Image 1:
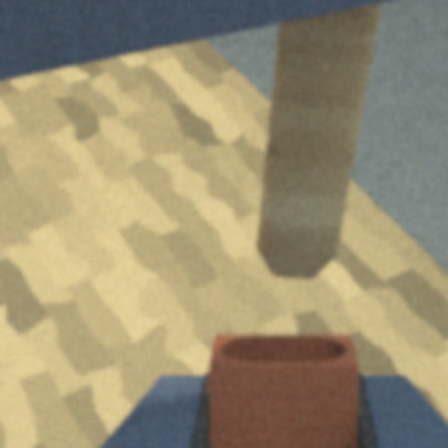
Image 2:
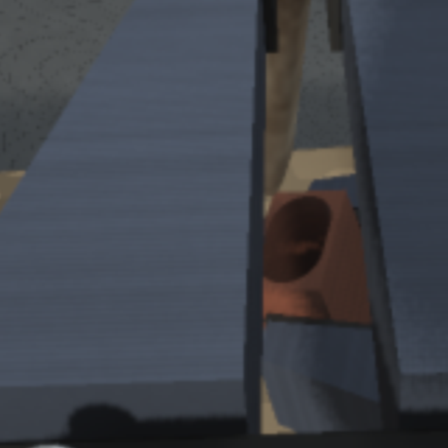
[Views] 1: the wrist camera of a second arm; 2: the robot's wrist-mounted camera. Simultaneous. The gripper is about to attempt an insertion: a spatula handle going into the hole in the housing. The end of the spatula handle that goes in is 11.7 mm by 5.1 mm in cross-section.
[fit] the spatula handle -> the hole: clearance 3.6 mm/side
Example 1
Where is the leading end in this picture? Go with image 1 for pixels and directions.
(293, 272)

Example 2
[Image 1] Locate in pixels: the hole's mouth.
(283, 348)

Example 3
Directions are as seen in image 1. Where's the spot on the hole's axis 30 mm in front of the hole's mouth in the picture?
(283, 143)

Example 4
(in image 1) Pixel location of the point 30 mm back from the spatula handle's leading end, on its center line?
(321, 76)

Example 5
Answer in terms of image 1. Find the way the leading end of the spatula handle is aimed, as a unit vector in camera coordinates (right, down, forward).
[-0.10, 0.75, 0.65]

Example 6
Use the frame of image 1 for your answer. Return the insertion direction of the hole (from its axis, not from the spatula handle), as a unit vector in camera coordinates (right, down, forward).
[0.00, 0.95, 0.31]

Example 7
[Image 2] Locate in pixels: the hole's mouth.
(295, 237)

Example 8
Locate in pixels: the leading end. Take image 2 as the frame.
(272, 181)

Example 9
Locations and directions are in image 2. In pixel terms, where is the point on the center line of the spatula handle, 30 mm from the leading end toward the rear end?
(288, 35)

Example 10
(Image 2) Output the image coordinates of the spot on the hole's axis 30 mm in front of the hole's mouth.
(239, 102)

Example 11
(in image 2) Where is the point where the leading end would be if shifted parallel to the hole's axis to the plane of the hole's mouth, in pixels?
(292, 230)

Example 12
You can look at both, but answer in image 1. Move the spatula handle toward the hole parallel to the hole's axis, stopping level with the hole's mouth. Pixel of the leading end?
(293, 346)

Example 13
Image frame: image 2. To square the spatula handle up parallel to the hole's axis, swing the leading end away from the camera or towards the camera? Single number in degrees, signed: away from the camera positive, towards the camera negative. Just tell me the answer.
-8

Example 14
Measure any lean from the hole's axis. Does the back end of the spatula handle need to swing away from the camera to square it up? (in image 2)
Yes

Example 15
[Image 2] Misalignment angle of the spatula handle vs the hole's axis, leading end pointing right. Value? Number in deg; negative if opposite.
-22

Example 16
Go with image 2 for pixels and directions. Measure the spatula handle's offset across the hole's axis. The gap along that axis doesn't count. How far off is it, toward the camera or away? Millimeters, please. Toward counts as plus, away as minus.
-2 mm
